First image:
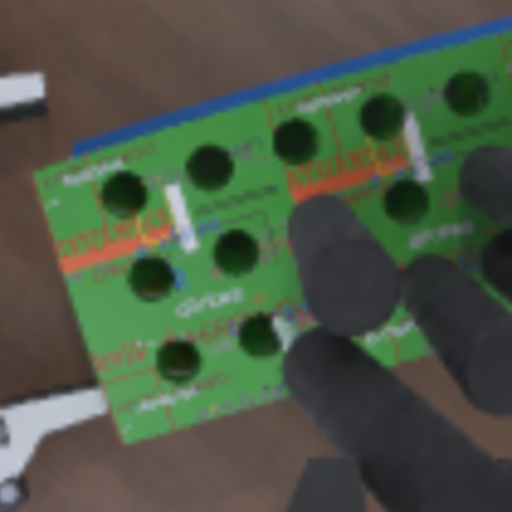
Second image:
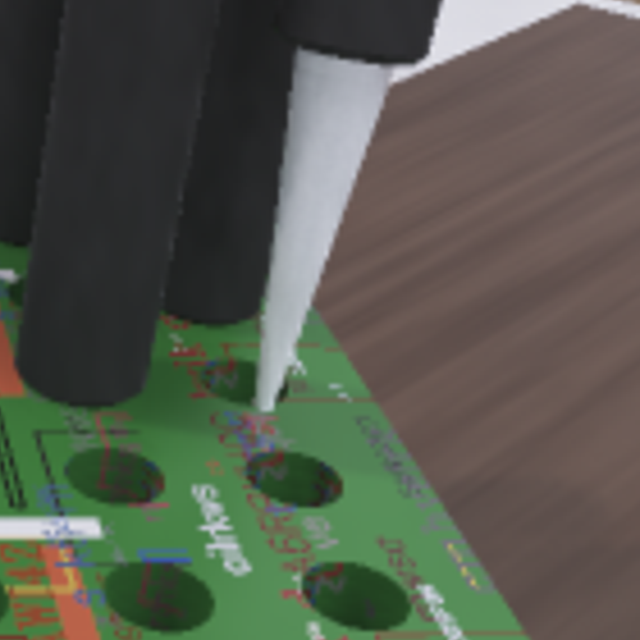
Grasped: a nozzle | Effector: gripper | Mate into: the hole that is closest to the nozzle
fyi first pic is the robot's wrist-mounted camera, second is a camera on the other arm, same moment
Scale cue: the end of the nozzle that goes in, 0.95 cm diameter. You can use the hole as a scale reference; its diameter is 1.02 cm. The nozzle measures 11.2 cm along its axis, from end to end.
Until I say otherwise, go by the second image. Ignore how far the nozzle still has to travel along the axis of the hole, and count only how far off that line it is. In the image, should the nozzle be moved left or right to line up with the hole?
Right
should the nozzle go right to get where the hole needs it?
yes
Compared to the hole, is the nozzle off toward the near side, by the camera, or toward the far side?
Toward the far side, 2.7 mm.
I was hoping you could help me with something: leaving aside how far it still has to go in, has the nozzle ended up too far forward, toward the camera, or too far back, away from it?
back
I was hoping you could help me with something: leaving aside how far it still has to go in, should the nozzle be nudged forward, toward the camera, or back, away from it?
forward
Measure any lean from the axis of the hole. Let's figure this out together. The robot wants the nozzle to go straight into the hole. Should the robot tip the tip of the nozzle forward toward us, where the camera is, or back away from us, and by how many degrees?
Back away from us, 10.7 degrees.
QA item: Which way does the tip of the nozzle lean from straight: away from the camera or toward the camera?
The tip leans 10.7° toward the camera.
